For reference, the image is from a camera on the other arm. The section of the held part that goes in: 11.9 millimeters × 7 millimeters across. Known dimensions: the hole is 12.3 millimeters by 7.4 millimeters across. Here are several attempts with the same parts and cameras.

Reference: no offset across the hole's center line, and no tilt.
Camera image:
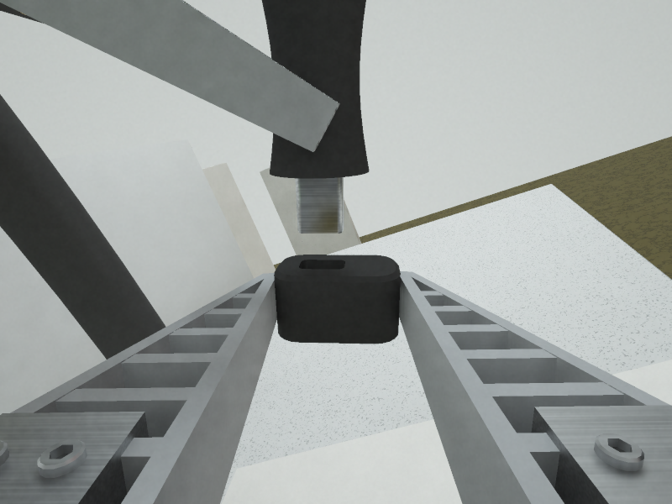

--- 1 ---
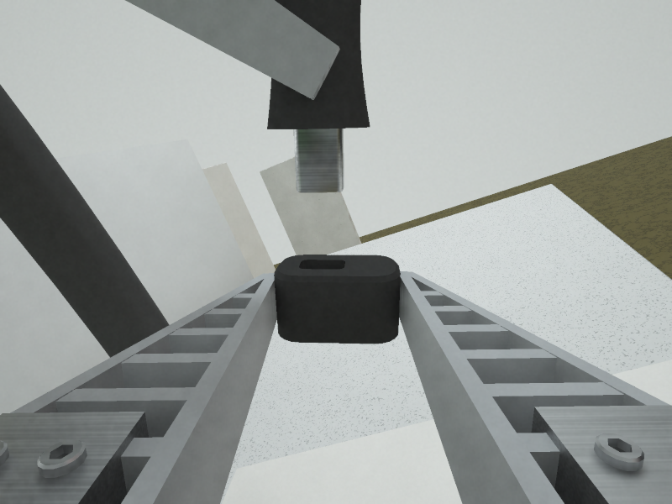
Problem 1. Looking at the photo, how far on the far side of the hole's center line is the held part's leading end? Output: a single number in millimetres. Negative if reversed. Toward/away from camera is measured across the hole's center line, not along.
0
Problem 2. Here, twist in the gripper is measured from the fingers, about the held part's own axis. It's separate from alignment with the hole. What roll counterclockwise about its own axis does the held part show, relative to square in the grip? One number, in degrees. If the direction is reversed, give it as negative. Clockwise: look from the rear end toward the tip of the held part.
0
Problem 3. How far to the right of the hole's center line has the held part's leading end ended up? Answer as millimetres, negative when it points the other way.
0
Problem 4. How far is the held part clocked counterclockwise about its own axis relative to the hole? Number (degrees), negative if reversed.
0
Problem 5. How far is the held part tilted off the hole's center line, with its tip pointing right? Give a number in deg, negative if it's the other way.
0

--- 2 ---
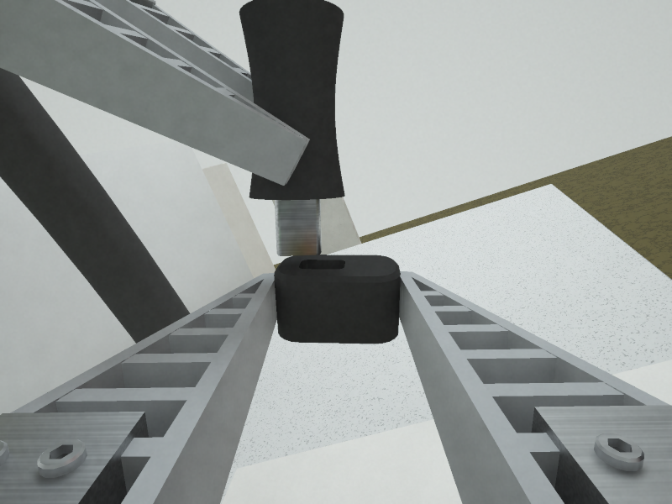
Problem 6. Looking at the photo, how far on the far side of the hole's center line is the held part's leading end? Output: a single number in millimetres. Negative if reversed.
1
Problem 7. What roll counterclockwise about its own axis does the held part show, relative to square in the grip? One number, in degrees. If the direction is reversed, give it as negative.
13
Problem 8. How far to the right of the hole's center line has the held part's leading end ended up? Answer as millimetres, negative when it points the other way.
-6
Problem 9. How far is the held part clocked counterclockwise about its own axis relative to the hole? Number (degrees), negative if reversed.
9
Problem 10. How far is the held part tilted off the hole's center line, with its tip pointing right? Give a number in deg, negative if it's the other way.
-1

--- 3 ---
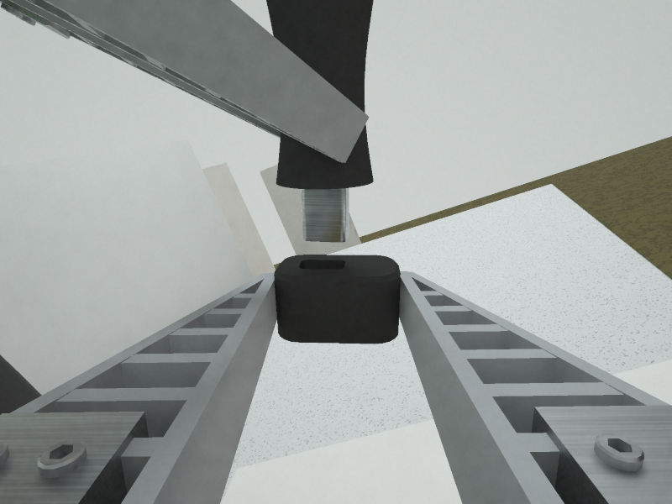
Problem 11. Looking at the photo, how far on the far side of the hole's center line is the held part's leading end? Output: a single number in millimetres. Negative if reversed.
2
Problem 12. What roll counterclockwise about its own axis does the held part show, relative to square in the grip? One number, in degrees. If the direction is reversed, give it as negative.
-29
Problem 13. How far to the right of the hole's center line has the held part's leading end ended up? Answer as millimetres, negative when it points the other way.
1
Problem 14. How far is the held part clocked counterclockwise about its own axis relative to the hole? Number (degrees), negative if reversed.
-8
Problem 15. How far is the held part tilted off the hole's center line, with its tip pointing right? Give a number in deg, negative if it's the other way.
0
